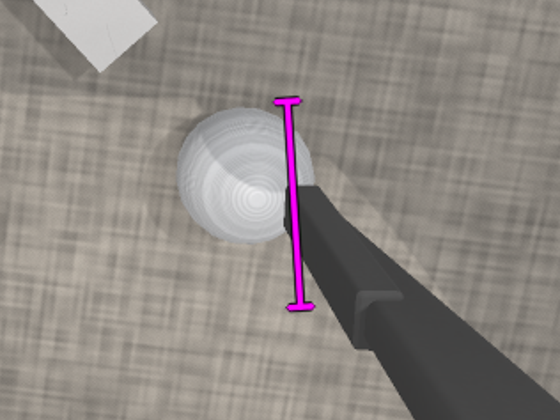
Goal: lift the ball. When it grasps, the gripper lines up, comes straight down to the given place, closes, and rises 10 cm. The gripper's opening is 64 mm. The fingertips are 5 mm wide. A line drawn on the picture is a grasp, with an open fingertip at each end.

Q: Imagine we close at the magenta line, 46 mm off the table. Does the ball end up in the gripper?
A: No
